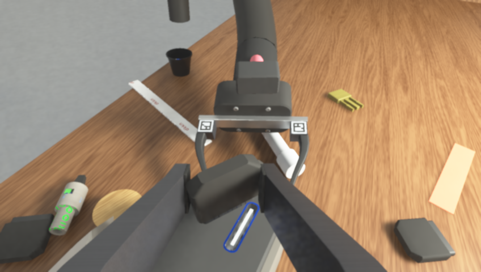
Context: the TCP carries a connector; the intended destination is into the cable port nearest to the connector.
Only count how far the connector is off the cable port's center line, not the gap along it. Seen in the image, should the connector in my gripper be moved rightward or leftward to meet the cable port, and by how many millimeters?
Rightward, 9.5 mm

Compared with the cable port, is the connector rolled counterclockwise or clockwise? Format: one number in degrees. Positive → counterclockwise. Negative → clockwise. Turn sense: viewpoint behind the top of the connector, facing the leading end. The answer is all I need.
-34

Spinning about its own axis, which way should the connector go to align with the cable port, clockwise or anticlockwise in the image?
It should go anticlockwise.

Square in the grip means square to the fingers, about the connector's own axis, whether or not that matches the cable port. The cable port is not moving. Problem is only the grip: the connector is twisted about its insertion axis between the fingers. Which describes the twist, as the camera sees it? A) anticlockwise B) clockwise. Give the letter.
A

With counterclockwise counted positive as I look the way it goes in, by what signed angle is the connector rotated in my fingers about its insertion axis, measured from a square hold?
27°

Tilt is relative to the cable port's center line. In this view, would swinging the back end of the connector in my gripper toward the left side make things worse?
Yes

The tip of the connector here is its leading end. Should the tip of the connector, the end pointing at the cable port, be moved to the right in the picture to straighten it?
No

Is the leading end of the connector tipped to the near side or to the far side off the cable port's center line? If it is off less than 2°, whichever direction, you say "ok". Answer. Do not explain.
Far side

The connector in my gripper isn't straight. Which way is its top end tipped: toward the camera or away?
Toward the camera.

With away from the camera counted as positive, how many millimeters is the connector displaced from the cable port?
4.4 mm

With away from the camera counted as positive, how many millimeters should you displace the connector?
-4.4 mm

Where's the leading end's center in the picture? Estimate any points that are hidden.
(227,207)

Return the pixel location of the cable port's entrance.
(242,225)

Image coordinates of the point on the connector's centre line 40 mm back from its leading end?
(223,168)

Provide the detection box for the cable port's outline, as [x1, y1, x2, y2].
[225, 203, 257, 250]

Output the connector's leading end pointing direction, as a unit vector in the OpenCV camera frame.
[0.02, 0.67, 0.74]

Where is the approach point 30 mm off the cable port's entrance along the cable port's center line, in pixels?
(245,195)

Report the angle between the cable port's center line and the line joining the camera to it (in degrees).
31°

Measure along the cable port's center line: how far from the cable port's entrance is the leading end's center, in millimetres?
11.6 mm

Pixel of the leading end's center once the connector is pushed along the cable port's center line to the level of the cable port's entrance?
(227,218)
